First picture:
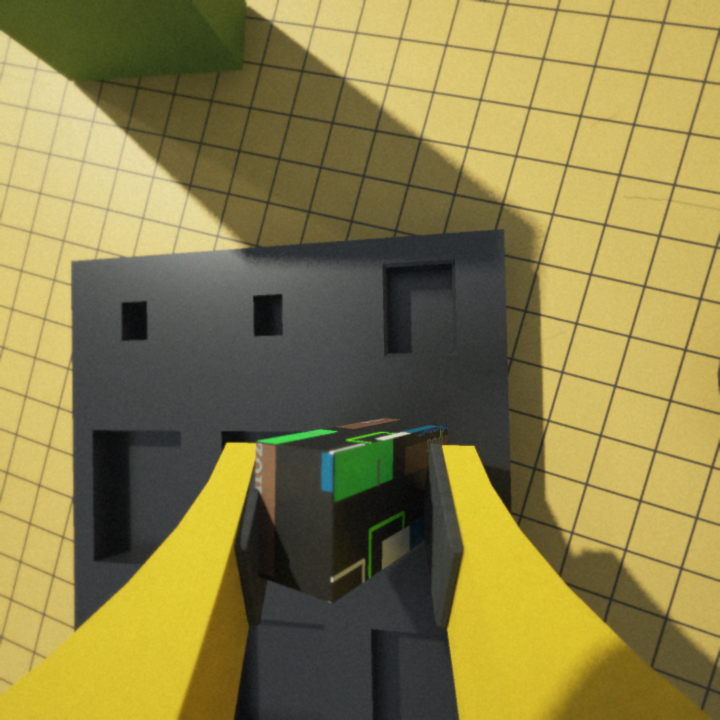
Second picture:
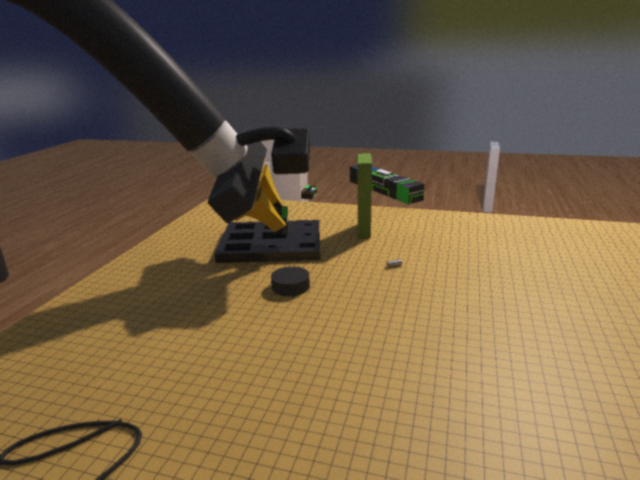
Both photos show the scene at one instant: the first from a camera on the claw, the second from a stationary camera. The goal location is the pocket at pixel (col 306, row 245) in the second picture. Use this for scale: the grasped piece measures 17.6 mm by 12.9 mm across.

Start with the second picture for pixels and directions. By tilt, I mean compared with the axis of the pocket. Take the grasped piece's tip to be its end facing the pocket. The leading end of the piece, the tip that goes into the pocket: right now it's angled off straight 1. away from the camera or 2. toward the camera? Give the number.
2

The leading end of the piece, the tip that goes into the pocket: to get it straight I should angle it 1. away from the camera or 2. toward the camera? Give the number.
1

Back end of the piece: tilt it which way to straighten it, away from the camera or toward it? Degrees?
Toward the camera, 22°

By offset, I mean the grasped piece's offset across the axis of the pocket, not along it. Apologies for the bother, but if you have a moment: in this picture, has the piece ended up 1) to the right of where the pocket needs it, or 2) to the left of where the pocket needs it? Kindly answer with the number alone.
2

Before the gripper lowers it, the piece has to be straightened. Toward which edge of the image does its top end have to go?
Left

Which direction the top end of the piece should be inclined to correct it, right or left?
It should be inclined to the left.

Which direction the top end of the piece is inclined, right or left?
It is inclined to the right.

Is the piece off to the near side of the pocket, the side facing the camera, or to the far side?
far

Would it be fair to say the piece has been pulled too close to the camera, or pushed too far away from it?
pushed
